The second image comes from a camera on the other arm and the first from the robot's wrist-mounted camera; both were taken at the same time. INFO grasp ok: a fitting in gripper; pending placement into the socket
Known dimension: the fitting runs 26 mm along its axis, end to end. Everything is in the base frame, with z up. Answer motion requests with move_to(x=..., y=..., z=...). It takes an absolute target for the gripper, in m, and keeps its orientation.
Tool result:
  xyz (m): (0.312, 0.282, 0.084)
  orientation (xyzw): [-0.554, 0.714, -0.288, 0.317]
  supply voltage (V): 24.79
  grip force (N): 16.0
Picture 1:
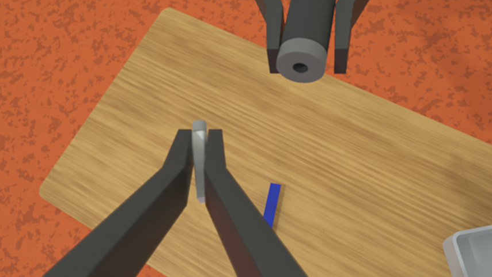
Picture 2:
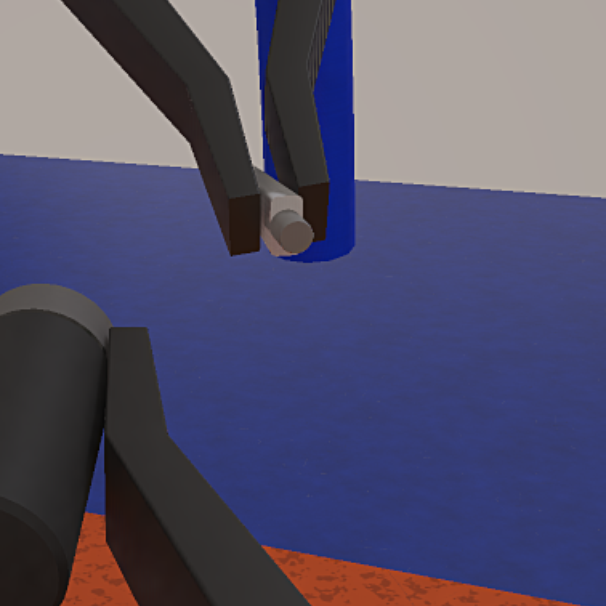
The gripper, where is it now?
(0.312, 0.282, 0.084)
